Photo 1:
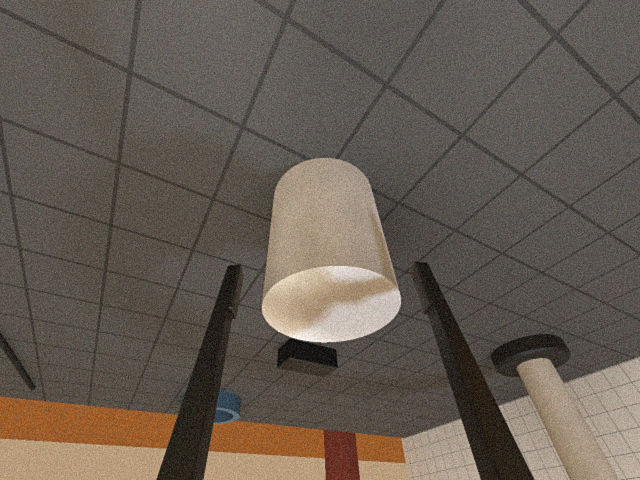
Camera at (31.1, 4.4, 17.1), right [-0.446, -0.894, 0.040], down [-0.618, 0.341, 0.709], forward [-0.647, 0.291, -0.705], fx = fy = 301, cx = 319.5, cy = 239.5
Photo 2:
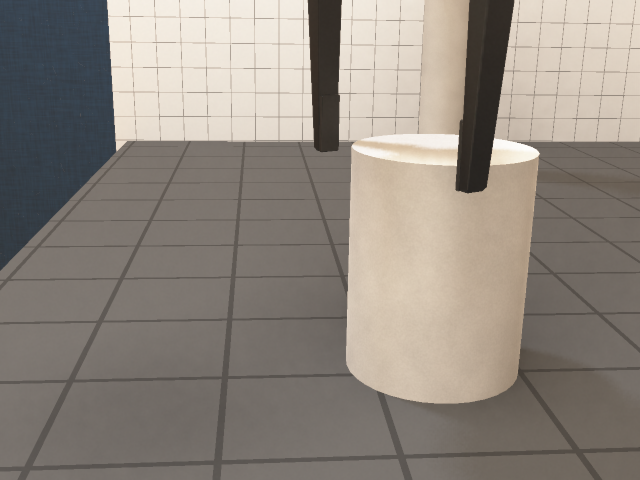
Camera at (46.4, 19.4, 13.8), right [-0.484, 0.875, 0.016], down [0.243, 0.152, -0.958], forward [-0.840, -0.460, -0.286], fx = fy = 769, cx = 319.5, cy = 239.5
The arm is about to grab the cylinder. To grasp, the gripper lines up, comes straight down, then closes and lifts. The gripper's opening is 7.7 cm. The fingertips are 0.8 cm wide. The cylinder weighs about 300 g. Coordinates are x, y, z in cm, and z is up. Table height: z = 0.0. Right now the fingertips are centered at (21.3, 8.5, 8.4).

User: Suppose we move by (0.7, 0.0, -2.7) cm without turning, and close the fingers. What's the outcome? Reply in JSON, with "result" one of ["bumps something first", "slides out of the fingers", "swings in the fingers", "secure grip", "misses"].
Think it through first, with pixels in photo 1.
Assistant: Open fingertips: (240, 219) and (394, 218)
Their height above the table: 5.7 cm
Way in: clear.
The fingers overlap it by 3.1 cm from their tips.
They meet a corner or a slope.
That's too steep for friction to hold.
Answer: {"result": "slides out of the fingers"}
